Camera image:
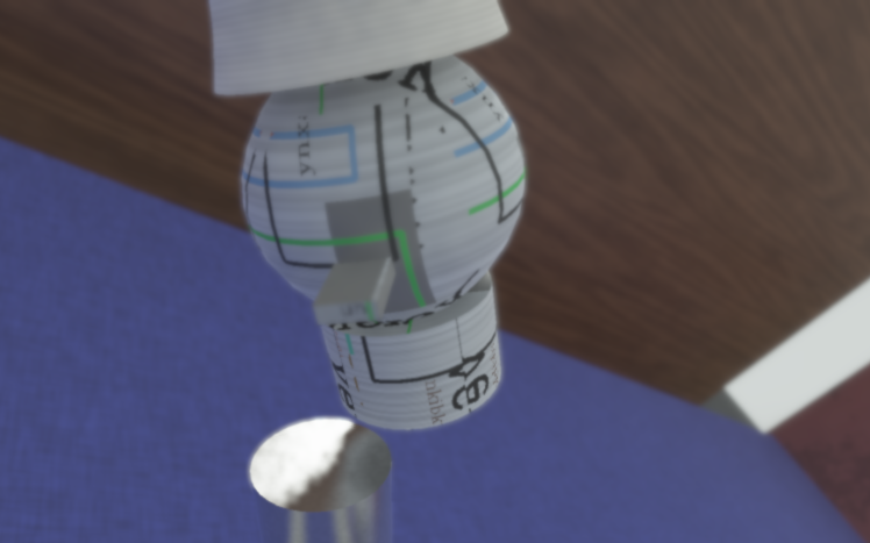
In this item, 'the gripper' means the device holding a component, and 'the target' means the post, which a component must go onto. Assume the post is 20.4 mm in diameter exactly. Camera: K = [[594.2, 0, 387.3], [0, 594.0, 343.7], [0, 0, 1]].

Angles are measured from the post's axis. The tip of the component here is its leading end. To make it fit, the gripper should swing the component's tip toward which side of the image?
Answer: Left
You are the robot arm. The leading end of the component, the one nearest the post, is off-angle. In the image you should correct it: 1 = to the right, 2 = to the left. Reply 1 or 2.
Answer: 2
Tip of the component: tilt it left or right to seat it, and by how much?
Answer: Left by 10°
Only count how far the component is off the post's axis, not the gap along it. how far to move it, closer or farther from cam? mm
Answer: closer, 8 mm
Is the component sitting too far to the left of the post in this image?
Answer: No
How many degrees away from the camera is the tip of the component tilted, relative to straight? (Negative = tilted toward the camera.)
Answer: 2°
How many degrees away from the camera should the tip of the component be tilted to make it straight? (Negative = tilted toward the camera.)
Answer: -2°
